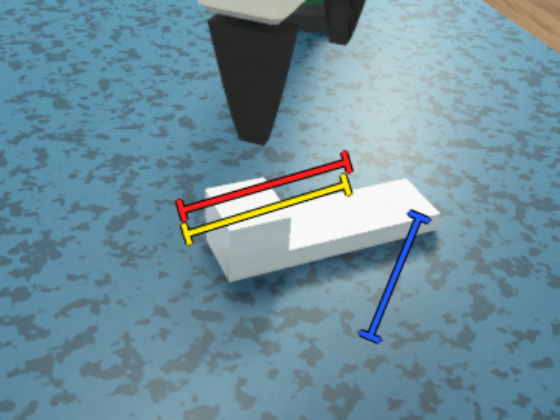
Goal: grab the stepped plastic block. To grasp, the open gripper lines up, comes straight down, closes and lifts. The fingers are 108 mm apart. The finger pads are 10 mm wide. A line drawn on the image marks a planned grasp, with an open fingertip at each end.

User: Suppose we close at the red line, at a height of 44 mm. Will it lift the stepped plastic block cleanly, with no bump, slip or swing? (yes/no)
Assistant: no
